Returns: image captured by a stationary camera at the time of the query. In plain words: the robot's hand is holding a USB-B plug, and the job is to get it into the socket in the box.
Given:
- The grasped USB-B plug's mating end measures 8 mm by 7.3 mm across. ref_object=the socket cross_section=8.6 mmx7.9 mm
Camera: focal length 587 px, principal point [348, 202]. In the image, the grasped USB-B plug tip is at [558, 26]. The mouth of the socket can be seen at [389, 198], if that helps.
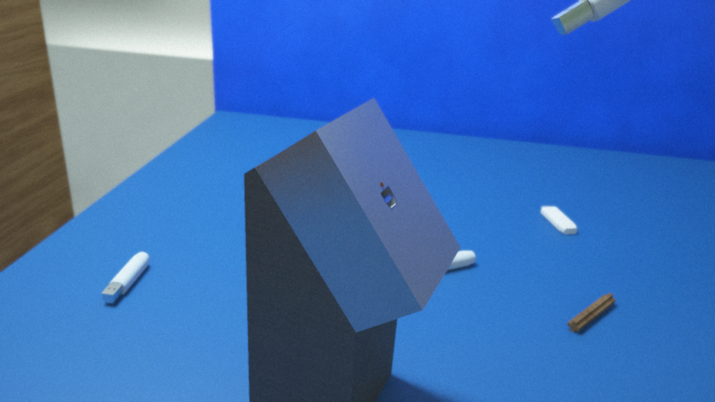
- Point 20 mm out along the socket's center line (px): [427, 179]
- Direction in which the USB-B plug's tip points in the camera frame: [-0.85, 0.51, 0.12]
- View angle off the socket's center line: 61°
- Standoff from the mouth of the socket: 86.5 mm
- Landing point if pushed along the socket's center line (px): [379, 128]
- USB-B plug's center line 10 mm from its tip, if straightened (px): [584, 12]

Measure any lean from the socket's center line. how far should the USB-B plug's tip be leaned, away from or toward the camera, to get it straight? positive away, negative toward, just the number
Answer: +26°

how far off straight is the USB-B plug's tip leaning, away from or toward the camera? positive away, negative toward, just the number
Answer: -26°

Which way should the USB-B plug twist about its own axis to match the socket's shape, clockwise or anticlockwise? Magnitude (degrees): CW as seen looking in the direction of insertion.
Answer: 6° clockwise

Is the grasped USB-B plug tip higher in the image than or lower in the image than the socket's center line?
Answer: Higher

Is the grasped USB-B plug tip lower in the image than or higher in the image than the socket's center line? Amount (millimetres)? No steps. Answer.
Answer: 29.2 mm higher

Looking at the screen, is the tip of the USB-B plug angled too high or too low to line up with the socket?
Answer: Too low

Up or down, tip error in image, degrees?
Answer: Down 4°

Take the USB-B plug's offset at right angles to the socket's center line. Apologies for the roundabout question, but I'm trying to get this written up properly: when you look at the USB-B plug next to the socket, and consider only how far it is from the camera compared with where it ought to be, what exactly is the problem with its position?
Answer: It's too far from the camera
